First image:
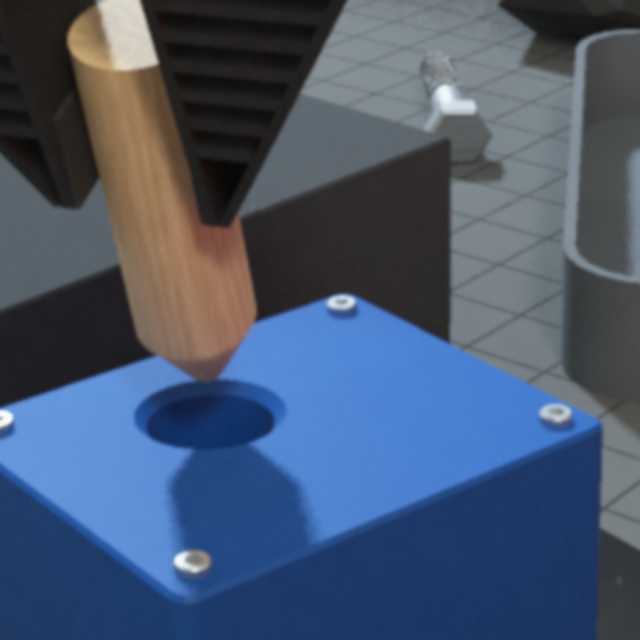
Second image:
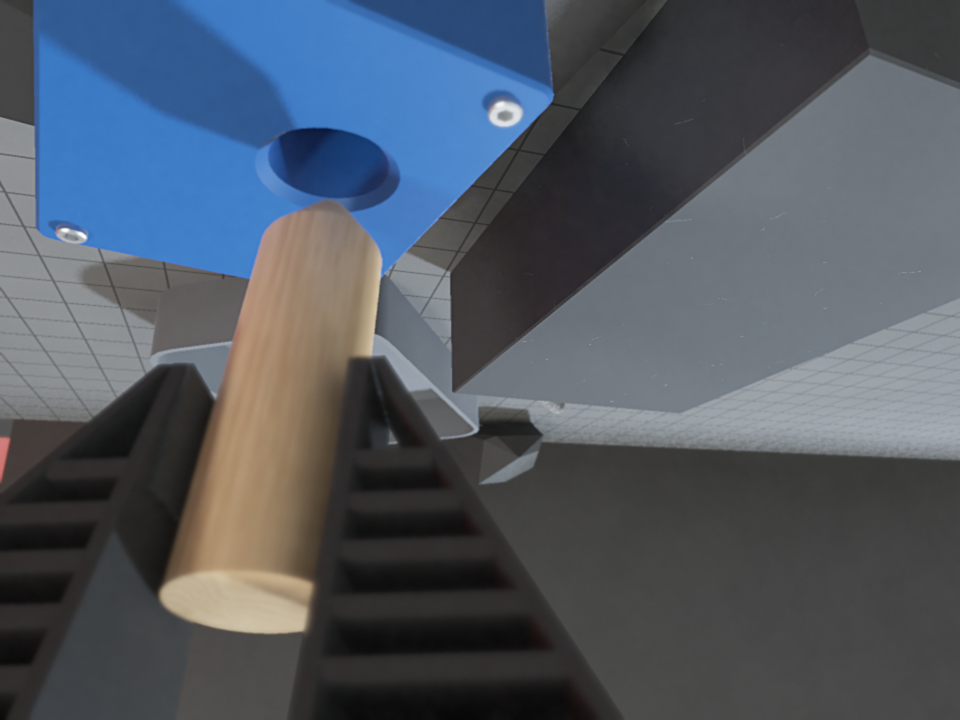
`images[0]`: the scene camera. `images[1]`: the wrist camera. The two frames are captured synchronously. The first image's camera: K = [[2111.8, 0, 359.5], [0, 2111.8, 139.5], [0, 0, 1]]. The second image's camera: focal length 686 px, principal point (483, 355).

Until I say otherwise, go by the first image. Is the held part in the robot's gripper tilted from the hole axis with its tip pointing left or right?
Right
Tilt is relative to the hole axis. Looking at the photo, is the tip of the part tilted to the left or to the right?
To the right.
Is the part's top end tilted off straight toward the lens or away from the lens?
Toward the lens, 18 degrees.
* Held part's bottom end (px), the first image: (206, 369)
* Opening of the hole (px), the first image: (210, 413)
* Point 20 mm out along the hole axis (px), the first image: (205, 283)
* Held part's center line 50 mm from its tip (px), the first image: (146, 86)
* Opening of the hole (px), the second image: (329, 174)
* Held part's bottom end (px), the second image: (330, 212)
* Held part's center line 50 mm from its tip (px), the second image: (270, 519)
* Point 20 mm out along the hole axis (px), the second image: (323, 291)
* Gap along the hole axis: 6.6 mm
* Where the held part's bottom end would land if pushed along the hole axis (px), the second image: (332, 175)
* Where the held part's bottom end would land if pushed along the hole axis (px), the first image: (208, 411)
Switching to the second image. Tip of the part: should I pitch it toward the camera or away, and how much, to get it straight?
Toward, 18°
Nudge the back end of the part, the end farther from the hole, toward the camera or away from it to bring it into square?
Away from it
